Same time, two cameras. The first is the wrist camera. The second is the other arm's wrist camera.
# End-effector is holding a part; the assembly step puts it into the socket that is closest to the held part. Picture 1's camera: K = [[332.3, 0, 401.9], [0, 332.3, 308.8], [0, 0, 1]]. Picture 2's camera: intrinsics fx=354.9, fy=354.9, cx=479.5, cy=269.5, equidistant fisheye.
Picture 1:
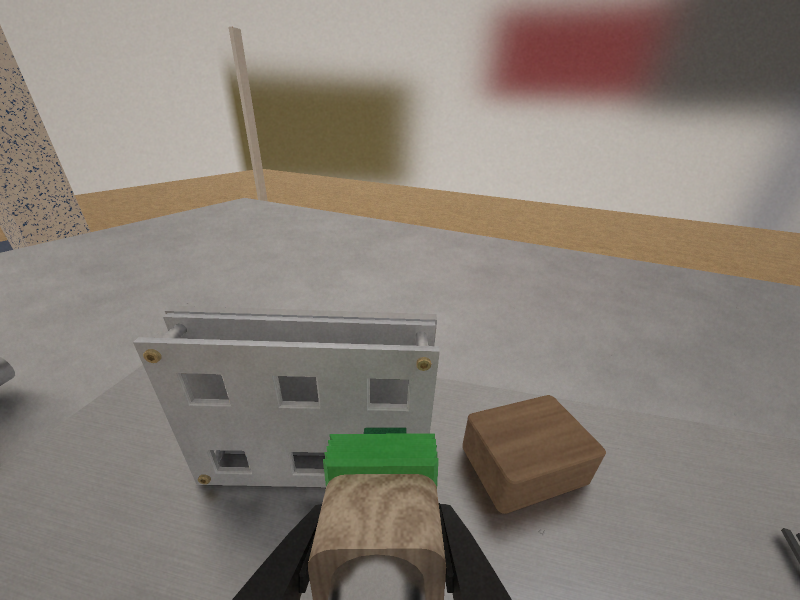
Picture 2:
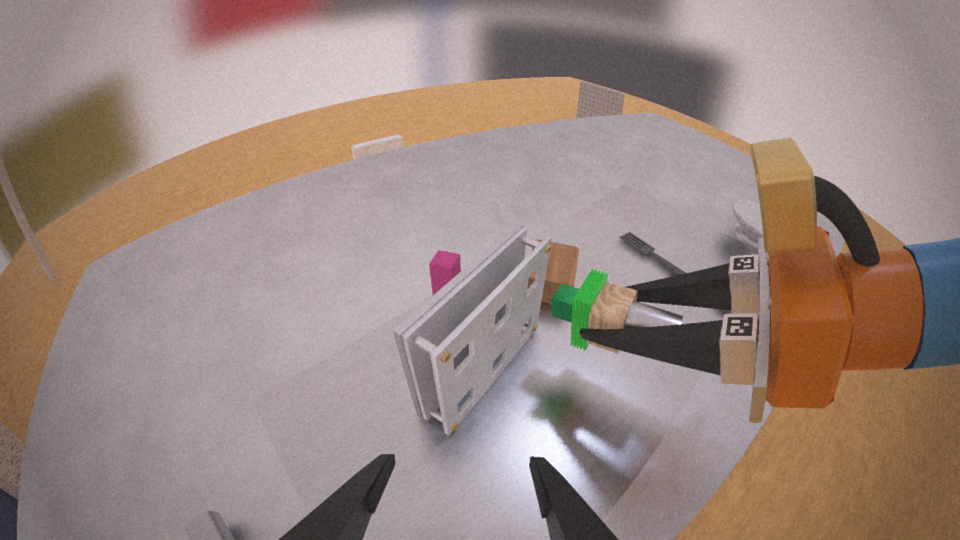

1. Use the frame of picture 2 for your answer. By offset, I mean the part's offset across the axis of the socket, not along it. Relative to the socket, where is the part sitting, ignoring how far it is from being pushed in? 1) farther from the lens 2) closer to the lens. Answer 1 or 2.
1

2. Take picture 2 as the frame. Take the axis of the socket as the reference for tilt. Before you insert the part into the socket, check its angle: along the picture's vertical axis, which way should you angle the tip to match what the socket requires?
Up

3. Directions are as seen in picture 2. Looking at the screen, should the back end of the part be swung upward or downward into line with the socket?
downward

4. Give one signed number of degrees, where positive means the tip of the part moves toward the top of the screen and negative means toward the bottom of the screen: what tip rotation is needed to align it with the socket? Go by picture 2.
6

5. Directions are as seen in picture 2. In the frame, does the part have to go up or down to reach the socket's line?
It has to go up in the frame.

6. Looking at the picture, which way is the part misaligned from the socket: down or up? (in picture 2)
Down

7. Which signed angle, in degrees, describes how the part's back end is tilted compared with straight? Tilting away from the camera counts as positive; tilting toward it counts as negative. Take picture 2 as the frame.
-6°

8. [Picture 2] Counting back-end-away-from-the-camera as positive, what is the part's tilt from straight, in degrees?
-6 degrees
